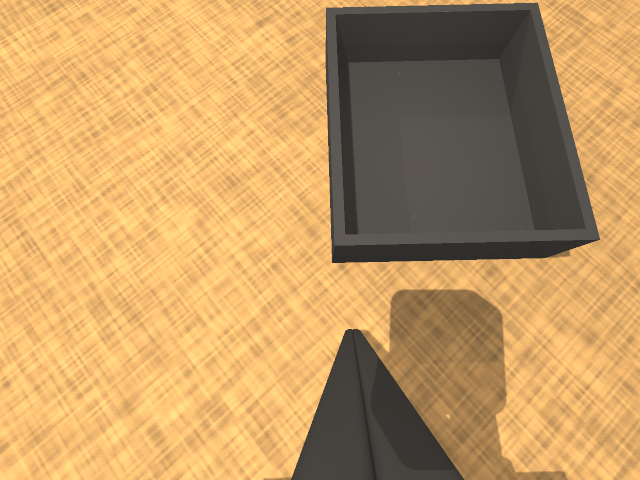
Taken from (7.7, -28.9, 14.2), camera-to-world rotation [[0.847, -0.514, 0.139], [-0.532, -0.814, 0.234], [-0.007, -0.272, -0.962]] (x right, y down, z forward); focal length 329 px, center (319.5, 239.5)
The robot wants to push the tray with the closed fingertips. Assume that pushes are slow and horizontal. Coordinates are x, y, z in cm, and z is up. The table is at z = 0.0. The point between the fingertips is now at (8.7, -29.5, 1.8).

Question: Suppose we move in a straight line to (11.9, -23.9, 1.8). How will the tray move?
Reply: It slides, and turns clockwise by about 20° (seen from above).
